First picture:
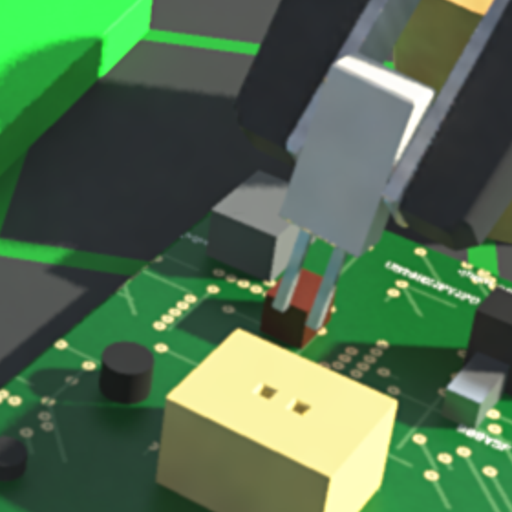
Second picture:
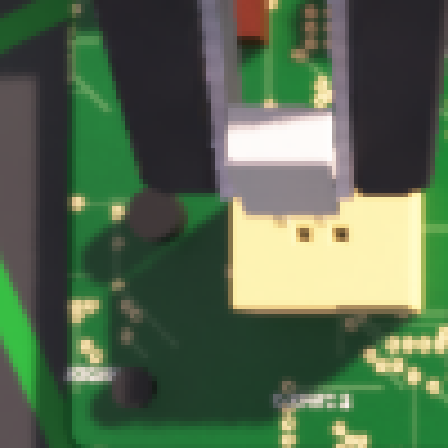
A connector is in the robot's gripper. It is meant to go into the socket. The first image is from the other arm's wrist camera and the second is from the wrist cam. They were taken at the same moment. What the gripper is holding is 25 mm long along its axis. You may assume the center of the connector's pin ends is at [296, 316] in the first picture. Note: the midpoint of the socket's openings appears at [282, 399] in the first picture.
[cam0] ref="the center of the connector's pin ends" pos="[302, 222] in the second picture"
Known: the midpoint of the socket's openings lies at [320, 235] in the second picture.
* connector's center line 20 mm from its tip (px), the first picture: [366, 126]
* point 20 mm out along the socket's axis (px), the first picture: [312, 220]
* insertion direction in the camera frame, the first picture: [-0.05, 0.88, 0.48]
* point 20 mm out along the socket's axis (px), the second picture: [278, 208]
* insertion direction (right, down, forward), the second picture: [0.12, 0.04, 0.99]
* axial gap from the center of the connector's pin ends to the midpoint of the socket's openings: 9.5 mm
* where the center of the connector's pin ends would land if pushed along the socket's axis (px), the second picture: [320, 234]
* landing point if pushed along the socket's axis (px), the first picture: [282, 398]
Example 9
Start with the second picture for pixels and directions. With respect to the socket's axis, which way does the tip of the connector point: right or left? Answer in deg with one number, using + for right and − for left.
-6
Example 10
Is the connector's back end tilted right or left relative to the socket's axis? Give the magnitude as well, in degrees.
right, 6°
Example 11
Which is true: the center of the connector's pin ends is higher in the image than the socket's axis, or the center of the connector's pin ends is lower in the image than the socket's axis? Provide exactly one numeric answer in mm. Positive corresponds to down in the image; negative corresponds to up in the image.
-0.1
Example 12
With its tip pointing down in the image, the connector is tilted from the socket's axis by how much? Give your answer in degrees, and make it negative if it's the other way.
9
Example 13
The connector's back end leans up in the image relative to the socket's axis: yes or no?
yes
